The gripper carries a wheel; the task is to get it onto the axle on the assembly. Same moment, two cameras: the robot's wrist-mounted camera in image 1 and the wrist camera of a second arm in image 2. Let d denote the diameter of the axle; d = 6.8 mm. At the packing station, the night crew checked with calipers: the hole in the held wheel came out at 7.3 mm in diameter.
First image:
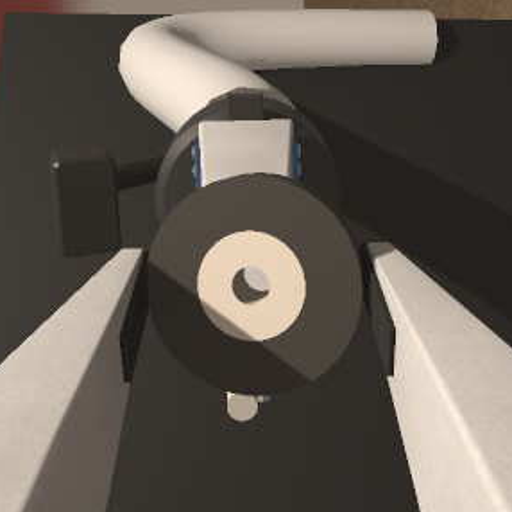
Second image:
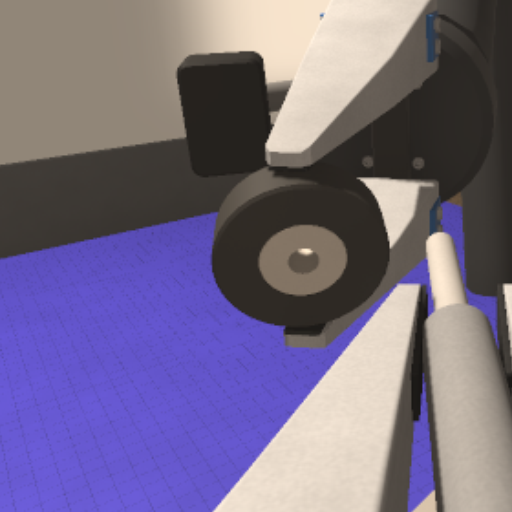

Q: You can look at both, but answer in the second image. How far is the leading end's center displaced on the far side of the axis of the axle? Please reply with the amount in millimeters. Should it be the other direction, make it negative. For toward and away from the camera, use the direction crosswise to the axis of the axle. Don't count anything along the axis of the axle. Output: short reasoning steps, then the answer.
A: The second image: leading end at (303, 261), axle at (440, 245)
The first image: leading end at (261, 273), axle at (242, 406)
Let g be the gap along the axis, d the offset away from the second image's camera, and s the offset to the right in the second image
s ≈ -31.9 mm
In the second image it looks 2.3 mm out along the axis: 0.43 g - 0.88 d - 0.21 s = 2.3
In the first image it looks 3.4 mm across the axis (right is positive): 0.99 d + 0.13 s = 3.4
Solving: g = 5.4 mm, d = 7.6 mm
Answer: 7.6

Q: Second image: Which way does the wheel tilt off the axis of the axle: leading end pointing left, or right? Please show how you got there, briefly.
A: Leading end at (303, 261)
10 mm back along its center line: (301, 238)
If it were straight, that would be at (308, 243)
The difference has a component of 6.1 px left
At about 4.04 px/mm, that's 6.1 / 4.04 = 1.5 mm
Its tail end leans asin(1.5 / 10) = 9° that way, so its leading end points right
Answer: Right

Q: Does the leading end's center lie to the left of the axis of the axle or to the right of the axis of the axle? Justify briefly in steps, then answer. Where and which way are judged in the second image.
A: Leading end at (303, 261), axle at (440, 245)
Gap along the axis ≈ 5.2 mm
Pushed straight on, it lands at (301, 271)
Its miss has a component of 137.8 px left
Scale that way ≈ 4.32 px/mm
Offset = 137.8 / 4.32 = 31.9 mm
Answer: Left

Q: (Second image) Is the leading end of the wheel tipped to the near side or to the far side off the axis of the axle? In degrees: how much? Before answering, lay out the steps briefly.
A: Leading end at (303, 261)
10 mm back along its center line: (301, 238)
If it were straight, that would be at (308, 243)
The difference has a component of 6.0 px to the near side
At about 3.62 px/mm, that's 6.0 / 3.62 = 1.7 mm
Its tail end leans asin(1.7 / 10) = 10° that way, so its leading end points to the far side
Answer: 10 degrees to the far side
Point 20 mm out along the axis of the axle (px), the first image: (240, 461)
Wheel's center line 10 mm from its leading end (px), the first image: (252, 283)
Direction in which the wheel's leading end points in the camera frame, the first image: [0.18, 0.00, 0.98]
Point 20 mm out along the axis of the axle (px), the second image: (434, 213)
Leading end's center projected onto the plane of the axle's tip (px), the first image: (261, 265)
